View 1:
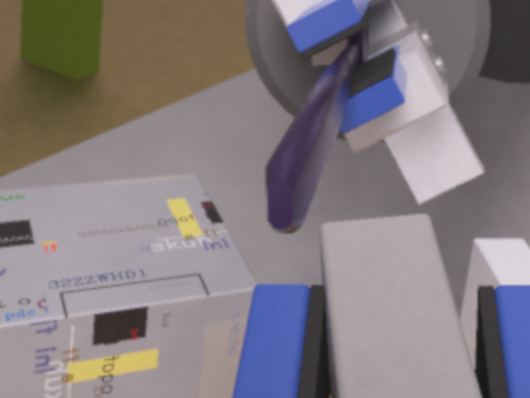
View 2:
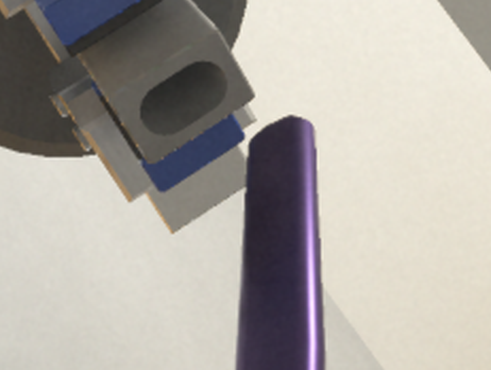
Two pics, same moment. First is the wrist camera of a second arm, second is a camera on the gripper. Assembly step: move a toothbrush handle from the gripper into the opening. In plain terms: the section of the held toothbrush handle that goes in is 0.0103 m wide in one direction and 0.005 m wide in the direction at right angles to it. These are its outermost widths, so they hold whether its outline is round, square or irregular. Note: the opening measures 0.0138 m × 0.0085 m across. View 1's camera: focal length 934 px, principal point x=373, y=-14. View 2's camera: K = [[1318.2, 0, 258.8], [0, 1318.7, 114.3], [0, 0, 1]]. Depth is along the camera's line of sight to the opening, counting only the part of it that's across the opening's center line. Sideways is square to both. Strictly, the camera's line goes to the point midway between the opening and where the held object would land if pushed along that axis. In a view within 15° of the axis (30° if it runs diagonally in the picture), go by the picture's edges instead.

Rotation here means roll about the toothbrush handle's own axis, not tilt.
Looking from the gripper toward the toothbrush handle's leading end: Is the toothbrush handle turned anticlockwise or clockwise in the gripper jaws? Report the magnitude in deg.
Anticlockwise, 27°

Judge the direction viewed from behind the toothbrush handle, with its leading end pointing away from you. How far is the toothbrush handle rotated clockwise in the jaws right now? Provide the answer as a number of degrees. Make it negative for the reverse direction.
-27

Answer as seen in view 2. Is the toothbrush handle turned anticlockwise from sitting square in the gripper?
Yes

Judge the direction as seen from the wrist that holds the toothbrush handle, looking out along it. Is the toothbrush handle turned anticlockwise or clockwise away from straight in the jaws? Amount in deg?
Anticlockwise, 27°
